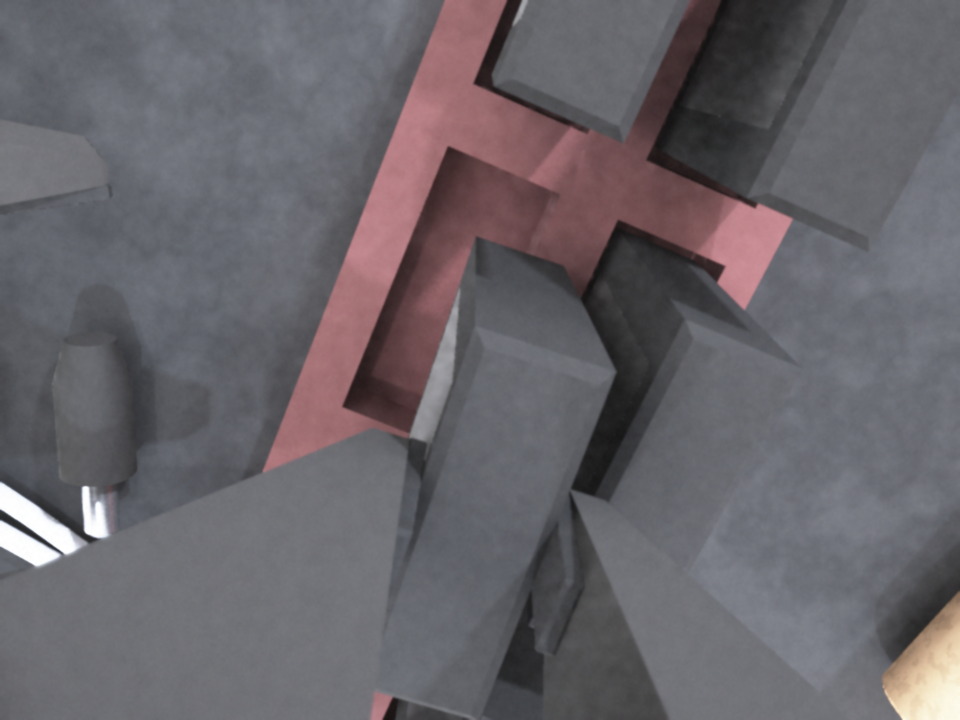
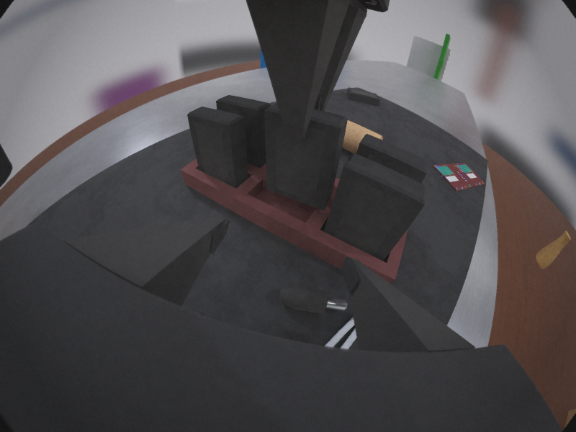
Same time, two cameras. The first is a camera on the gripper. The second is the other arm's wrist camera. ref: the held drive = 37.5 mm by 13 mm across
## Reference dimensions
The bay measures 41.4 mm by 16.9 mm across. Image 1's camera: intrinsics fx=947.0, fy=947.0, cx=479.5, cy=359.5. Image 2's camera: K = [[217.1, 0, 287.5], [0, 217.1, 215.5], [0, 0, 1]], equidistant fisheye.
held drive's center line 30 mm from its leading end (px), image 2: [302, 153]
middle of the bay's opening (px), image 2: [282, 199]
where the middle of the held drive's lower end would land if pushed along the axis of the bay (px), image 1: [477, 368]
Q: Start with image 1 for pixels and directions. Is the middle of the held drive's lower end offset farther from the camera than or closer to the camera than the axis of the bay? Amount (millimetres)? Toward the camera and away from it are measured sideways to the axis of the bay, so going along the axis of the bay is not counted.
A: farther, 9.1 mm
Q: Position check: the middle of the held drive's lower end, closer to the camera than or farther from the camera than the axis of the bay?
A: farther
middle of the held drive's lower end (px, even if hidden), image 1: [476, 370]
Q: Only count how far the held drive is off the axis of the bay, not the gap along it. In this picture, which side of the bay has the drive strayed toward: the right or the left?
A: It has strayed toward the right.
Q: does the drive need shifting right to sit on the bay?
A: no
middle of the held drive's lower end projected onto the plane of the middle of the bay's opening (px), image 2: [298, 196]
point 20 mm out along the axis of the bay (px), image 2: [284, 173]
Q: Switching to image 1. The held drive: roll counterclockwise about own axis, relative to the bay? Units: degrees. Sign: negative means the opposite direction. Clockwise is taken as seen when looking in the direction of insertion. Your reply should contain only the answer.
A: 4
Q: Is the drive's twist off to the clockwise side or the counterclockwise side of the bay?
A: counterclockwise
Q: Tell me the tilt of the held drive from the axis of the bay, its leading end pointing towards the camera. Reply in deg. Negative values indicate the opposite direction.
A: -2
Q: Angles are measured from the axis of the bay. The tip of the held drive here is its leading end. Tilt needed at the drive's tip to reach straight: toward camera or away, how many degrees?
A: Toward, 2°
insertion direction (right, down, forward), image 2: [-0.06, 0.65, 0.76]
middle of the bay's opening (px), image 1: [447, 304]
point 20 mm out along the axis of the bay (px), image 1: [440, 345]
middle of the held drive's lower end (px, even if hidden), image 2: [298, 194]
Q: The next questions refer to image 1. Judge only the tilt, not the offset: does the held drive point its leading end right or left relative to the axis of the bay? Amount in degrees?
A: left, 1 degree
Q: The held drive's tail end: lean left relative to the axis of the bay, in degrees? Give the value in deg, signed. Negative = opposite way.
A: -1
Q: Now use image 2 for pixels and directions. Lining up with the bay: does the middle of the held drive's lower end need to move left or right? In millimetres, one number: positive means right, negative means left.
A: -9.8
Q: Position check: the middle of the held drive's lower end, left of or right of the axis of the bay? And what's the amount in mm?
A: right, 9.8 mm
